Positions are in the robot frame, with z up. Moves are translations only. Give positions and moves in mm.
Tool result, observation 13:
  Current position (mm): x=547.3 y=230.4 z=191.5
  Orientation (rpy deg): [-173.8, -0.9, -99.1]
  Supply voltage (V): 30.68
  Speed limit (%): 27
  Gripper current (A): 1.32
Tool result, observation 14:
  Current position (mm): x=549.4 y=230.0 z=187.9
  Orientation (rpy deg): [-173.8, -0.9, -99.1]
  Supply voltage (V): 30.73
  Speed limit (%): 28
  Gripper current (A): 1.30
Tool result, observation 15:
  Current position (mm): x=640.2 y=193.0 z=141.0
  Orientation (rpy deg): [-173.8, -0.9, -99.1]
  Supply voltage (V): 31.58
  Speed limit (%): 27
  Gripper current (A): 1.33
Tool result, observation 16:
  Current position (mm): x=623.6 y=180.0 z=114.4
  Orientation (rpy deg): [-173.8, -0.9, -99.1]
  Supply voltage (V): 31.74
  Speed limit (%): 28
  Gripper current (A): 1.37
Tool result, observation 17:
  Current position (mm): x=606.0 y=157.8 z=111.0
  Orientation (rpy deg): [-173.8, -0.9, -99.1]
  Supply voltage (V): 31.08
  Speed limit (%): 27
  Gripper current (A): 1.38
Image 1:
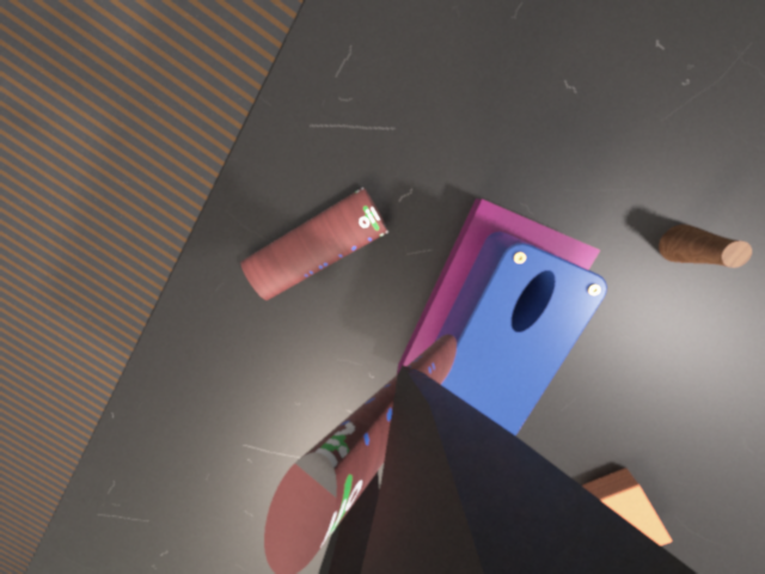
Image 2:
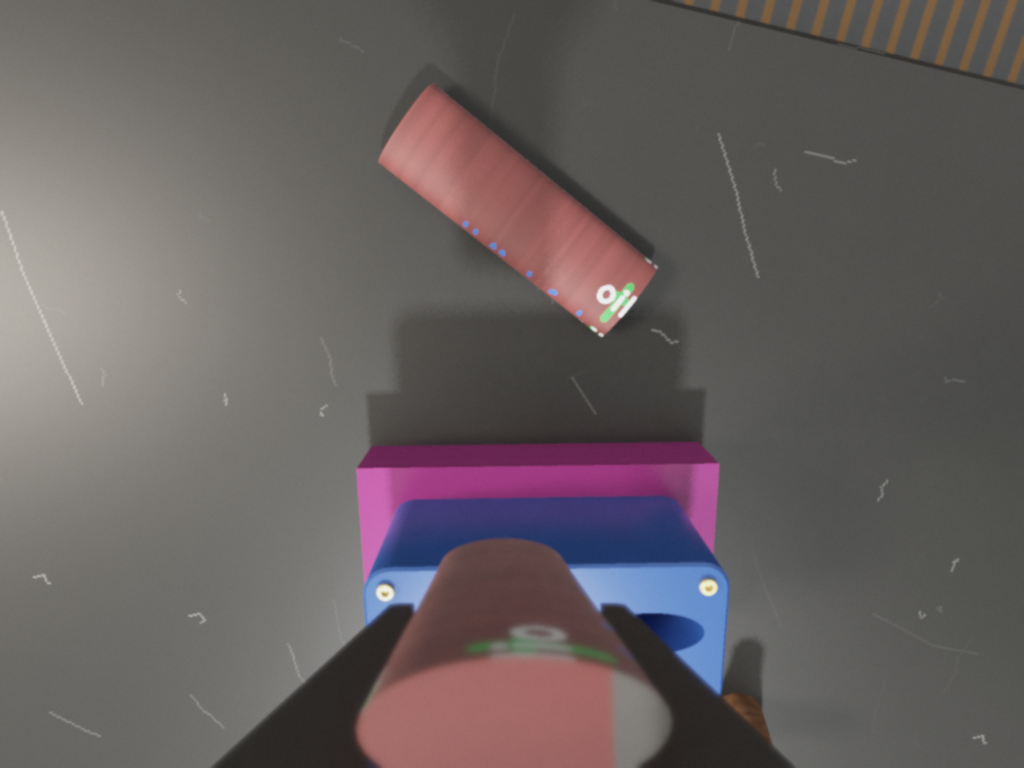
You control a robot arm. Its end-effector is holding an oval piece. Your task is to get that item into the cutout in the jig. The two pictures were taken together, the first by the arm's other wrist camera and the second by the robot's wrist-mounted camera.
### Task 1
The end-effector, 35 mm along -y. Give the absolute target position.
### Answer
x=606.0 y=122.8 z=111.0
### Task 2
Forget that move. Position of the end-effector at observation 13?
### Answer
x=547.3 y=230.4 z=191.5
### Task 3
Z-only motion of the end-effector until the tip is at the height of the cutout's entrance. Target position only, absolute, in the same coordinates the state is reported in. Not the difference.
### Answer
x=606.0 y=157.8 z=102.0
